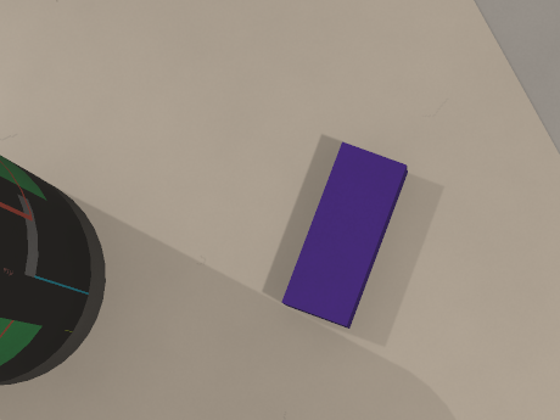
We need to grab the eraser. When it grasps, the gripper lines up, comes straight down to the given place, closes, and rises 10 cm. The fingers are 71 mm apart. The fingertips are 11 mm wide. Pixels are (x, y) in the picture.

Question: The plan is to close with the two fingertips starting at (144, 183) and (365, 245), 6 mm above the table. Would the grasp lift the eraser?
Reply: No
